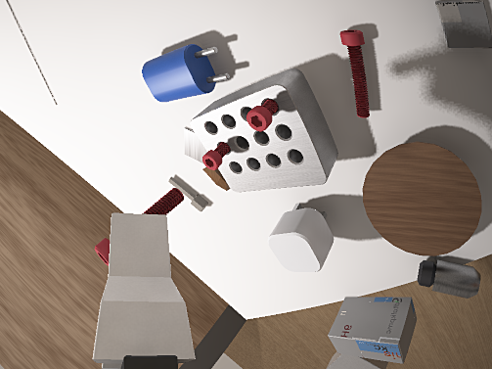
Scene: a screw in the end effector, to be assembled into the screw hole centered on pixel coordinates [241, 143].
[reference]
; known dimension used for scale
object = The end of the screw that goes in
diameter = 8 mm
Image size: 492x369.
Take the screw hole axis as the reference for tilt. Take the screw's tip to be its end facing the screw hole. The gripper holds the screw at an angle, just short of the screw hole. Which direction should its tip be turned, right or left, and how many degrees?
Left, 5.3 degrees
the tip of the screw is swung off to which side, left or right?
right
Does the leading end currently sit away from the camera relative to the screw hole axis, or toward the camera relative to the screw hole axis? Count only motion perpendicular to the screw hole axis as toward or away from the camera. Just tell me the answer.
Toward
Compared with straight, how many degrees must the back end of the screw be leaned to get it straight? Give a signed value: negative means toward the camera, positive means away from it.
-3.0°
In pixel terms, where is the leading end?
(178, 194)
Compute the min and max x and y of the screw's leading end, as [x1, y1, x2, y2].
[172, 187, 184, 200]
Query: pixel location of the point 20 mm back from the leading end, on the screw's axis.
(148, 219)
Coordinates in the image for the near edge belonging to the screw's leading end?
(180, 191)
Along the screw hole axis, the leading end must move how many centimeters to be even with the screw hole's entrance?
6.89 cm
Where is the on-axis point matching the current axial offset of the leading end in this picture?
(179, 211)
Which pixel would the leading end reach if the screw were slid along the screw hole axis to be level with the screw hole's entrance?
(244, 126)
